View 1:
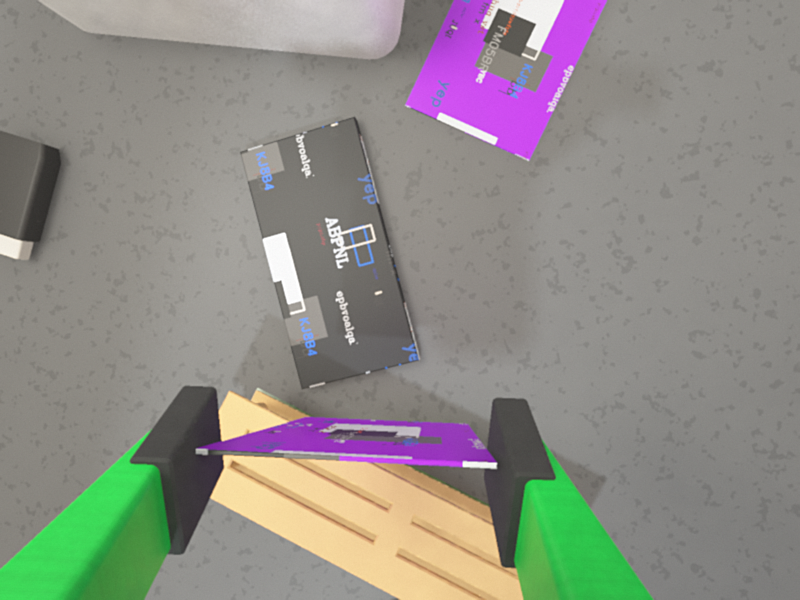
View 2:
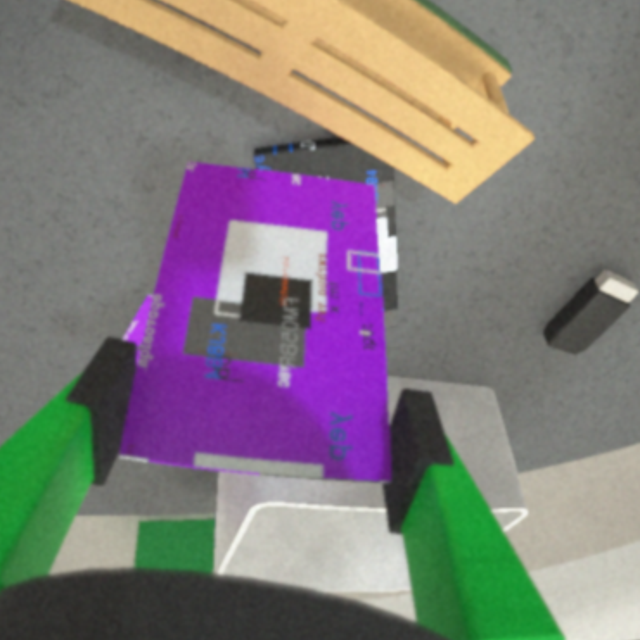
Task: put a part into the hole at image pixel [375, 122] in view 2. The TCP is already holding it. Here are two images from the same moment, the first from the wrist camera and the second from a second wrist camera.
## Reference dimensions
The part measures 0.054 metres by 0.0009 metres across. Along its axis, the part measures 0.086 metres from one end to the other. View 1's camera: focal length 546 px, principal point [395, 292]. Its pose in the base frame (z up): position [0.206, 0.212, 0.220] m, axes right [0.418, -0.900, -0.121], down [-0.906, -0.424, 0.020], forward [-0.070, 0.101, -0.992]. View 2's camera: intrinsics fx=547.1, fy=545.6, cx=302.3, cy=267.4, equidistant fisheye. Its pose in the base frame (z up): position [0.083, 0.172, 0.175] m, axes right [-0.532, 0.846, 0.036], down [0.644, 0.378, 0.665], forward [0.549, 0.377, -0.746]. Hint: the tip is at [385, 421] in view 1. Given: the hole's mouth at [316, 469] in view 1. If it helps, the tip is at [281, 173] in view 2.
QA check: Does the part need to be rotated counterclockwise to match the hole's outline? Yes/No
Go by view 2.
No

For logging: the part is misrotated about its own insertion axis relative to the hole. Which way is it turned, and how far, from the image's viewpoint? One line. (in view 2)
counterclockwise 24 degrees

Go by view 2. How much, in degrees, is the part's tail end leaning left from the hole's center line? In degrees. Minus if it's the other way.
-2

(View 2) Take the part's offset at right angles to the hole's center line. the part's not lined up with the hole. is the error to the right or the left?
to the left

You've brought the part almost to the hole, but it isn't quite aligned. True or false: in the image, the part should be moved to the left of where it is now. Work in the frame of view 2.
False

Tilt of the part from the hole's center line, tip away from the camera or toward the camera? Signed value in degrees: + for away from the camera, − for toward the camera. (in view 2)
1

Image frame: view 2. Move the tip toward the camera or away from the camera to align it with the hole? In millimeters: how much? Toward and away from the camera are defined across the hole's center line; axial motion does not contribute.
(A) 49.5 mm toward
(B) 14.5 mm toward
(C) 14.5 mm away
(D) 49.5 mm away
B
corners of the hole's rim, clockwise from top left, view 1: [247, 430], [391, 504], [388, 511], [244, 436]
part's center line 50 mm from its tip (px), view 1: [367, 437]
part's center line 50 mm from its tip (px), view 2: [268, 320]
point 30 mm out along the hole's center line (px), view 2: [377, 197]
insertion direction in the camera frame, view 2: [0.08, -0.79, 0.61]
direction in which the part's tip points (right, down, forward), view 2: [0.04, -0.78, 0.62]
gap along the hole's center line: 8.1 mm
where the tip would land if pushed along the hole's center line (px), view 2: [284, 155]
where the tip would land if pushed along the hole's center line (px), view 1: [386, 420]
